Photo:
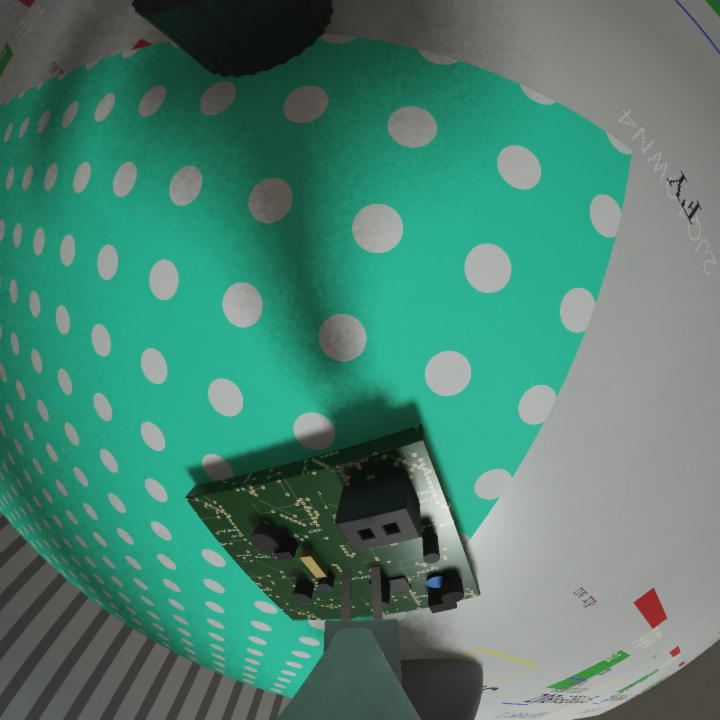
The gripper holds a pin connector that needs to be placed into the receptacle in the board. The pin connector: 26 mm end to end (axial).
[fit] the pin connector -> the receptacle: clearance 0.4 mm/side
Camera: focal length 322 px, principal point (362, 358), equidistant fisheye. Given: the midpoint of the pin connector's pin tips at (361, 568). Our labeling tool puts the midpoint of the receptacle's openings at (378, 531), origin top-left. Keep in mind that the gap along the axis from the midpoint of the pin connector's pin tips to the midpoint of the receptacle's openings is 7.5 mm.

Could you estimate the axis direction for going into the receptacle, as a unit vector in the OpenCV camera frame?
[0.10, -0.27, 0.96]

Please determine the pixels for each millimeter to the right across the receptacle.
5.3

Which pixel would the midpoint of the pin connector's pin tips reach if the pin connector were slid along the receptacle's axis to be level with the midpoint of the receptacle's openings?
(365, 539)

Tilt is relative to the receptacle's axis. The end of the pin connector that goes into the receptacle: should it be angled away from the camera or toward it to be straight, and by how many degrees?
Away from the camera, 16°

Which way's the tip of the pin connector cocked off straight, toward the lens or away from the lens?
Toward

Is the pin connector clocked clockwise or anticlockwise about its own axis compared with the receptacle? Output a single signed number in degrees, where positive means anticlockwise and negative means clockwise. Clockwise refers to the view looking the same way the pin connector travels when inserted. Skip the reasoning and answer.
-19

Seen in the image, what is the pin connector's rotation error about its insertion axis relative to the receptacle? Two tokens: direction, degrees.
clockwise 19

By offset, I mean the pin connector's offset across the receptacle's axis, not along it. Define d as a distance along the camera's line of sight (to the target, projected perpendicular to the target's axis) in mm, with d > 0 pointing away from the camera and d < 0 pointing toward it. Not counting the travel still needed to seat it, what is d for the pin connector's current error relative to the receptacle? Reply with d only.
3

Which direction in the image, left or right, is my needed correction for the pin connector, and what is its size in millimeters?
Right, 2 mm

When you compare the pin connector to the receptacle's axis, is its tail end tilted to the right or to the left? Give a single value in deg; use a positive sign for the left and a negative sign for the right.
-8

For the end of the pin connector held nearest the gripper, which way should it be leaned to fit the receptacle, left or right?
left
